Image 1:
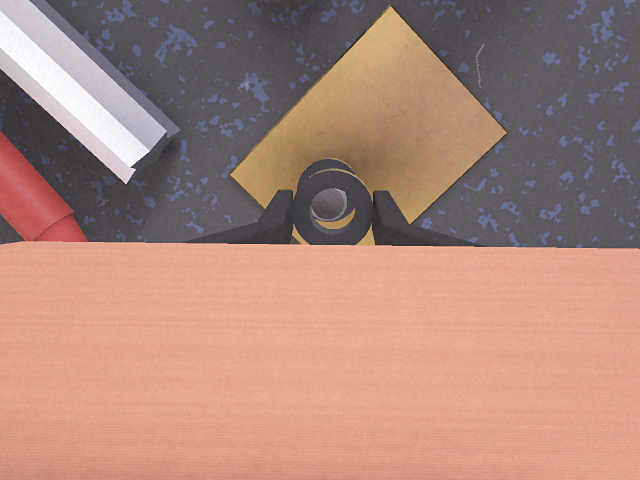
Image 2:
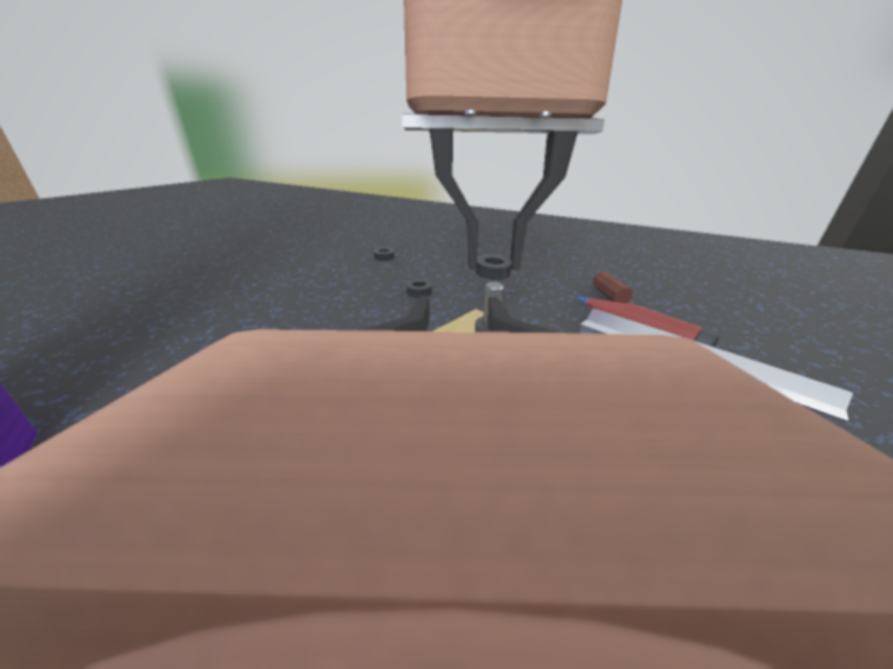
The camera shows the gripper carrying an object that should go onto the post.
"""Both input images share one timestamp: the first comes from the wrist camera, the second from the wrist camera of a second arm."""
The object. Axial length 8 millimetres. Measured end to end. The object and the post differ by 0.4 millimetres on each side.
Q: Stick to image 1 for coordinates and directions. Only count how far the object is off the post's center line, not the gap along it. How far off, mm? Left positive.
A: -2 mm
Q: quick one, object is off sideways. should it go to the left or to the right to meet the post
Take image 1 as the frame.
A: to the left
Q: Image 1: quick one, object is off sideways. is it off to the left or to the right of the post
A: to the right
